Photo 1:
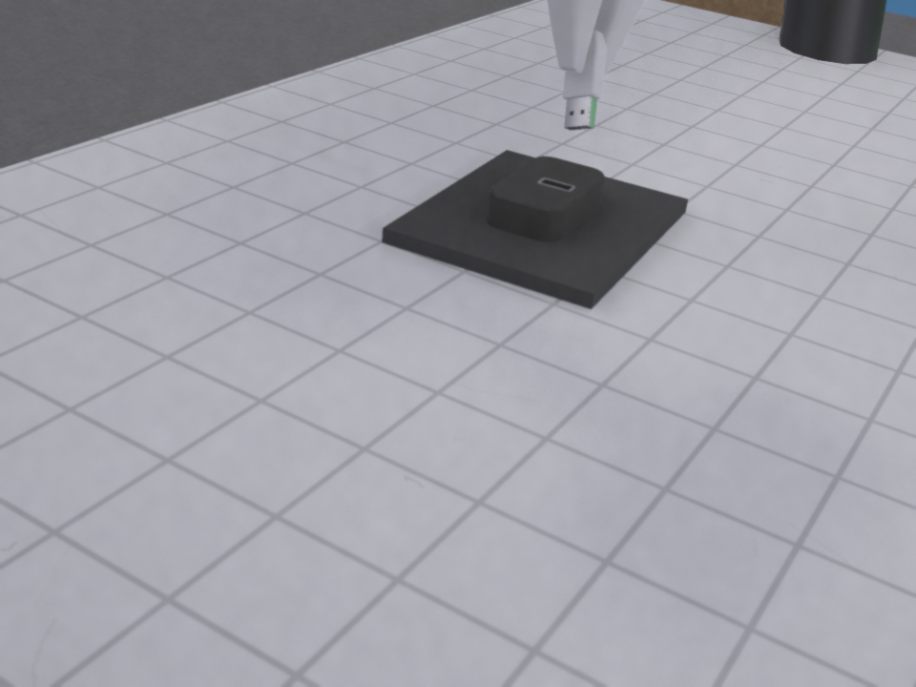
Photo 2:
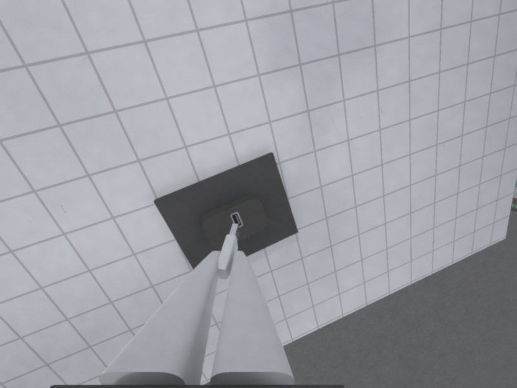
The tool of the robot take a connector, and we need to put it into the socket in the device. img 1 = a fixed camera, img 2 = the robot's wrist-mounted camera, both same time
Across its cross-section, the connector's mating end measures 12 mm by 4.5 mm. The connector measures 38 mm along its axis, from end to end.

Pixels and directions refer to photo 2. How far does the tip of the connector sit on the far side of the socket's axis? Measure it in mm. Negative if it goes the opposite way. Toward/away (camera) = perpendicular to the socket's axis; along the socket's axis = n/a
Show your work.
Photo 2: tip at (236, 228), socket at (236, 220)
Photo 1: tip at (579, 128), socket at (556, 184)
Let g be the gap along the axis, d the offset away from photo 2's camera, and s the offset to the right in photo 2
s ≈ -3.0 mm
In photo 2 it looks 5.9 mm out along the axis: 0.42 g + 0.91 d + 0.02 s = 5.9
In photo 1 it looks 23.1 mm out along the axis: 0.93 g + 0.15 d - 0.34 s = 23.1
Solving: g = 24.5 mm, d = -4.8 mm
Answer: -4.8
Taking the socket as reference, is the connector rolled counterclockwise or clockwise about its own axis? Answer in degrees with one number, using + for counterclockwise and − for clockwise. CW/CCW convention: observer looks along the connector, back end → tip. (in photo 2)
-18
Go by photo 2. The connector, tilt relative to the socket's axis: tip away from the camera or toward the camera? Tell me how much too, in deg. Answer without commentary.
Toward, 17 deg
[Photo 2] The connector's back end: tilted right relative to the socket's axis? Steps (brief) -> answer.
Tip at (236, 228)
30 mm back along its center line: (225, 263)
If it were straight, that would be at (243, 249)
The difference has a component of 22.0 px left
At about 1.59 px/mm, that's 22.0 / 1.59 = 13.8 mm
Its back end leans asin(13.8 / 30) = 27° that way, so its tip points right
Answer: No
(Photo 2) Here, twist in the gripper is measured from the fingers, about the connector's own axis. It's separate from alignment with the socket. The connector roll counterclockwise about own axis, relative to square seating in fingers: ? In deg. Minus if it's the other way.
+1
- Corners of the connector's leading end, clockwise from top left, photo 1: (563, 128), (588, 125), (594, 128), (570, 130)
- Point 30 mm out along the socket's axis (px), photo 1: (566, 113)
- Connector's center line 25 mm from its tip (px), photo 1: (585, 65)
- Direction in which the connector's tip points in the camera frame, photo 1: [-0.10, 0.99, -0.03]
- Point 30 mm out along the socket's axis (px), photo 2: (243, 235)
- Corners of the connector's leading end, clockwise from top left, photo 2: (232, 223), (238, 223), (239, 234), (233, 233)
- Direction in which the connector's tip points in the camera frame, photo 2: [0.14, -0.62, 0.77]
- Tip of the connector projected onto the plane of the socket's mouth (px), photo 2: (231, 216)
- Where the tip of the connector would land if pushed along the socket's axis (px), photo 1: (570, 185)
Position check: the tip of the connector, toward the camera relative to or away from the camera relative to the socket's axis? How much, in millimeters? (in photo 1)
Away, 0.8 mm
